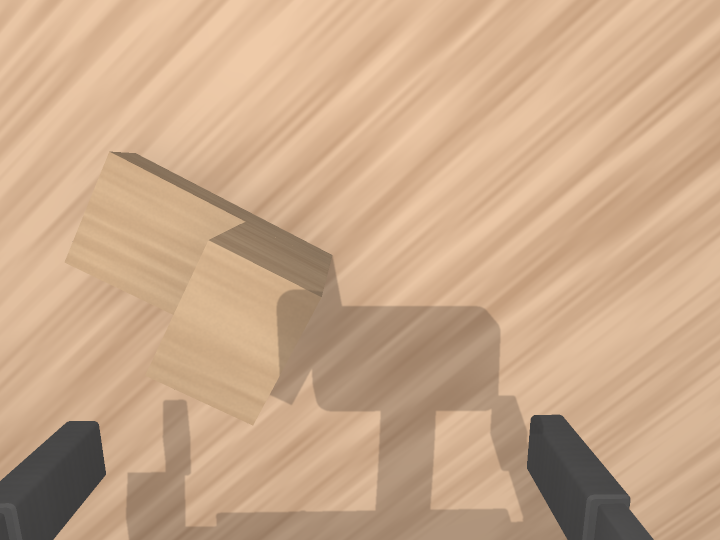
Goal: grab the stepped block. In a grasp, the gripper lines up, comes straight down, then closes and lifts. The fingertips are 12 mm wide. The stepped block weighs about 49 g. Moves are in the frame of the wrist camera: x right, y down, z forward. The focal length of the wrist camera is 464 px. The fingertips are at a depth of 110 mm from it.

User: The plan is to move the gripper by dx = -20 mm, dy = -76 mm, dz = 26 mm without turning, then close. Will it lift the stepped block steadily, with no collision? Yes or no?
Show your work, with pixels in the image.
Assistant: Open fingertips: (84, 156) and (428, 153)
Their height above the table: 15 mm
Way in: clear.
The fingers overlap it by 2 mm from their tips.
They meet a corner or a slope.
That's too steep for friction to hold.
Answer: No

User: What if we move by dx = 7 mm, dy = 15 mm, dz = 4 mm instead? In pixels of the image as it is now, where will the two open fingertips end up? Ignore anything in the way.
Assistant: (138, 503) and (548, 497)

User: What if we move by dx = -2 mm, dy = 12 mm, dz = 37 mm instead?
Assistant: (161, 440) and (478, 436)

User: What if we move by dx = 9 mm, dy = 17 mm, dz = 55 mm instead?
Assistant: (215, 436) and (498, 432)

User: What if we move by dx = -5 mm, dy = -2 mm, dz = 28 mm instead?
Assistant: (139, 405) and (477, 400)

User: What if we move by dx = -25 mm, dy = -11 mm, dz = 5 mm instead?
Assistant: (14, 395) and (422, 390)

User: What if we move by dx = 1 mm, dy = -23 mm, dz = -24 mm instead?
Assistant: (37, 372) and (581, 366)
